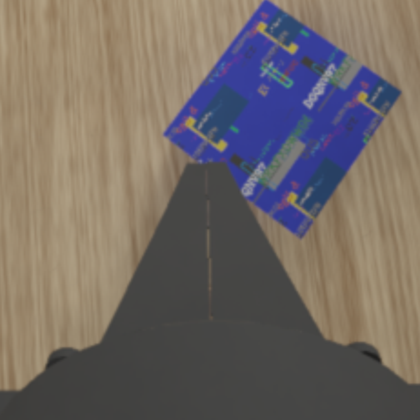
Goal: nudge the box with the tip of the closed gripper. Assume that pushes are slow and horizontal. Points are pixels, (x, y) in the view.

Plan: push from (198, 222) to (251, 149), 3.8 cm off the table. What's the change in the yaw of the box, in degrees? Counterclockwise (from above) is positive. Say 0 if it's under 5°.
0
